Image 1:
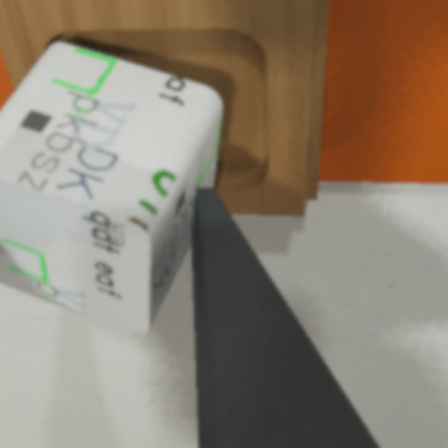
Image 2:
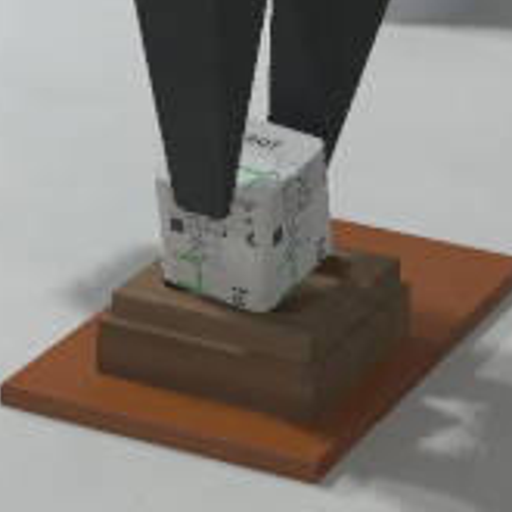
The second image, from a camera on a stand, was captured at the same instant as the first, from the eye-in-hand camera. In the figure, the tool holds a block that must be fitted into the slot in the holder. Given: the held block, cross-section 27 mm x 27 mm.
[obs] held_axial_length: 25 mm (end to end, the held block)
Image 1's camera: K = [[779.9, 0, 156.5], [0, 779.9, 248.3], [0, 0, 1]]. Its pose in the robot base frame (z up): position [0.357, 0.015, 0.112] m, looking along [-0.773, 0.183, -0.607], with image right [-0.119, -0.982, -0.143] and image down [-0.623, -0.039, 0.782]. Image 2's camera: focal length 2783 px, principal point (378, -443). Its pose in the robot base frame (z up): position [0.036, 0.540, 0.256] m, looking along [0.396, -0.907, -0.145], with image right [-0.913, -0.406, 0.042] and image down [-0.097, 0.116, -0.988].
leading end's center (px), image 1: (133, 132)
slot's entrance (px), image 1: (161, 118)
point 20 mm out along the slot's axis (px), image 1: (141, 215)
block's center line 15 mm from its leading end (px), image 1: (90, 202)
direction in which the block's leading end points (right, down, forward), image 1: [0.39, -0.75, 0.54]
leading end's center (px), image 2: (249, 260)
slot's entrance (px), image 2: (259, 273)
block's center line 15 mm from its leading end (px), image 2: (243, 200)
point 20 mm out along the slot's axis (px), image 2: (262, 182)
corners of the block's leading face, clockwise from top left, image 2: (158, 278), (233, 209), (338, 244), (265, 316)
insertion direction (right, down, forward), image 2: [-0.04, 0.99, 0.15]
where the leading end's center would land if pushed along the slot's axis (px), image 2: (248, 279)
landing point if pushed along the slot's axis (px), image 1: (137, 114)

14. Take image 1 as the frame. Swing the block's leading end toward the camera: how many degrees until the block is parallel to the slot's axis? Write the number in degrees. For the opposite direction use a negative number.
-4

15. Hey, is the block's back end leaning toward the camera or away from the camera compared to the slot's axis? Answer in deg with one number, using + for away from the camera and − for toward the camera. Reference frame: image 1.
4

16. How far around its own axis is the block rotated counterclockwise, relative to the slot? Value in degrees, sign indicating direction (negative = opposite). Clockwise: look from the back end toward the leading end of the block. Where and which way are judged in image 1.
-9

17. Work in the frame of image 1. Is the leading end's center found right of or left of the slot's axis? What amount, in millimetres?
left, 3.6 mm

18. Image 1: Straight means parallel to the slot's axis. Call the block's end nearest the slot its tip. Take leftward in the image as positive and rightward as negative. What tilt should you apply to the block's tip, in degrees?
14°

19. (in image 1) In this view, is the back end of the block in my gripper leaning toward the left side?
Yes
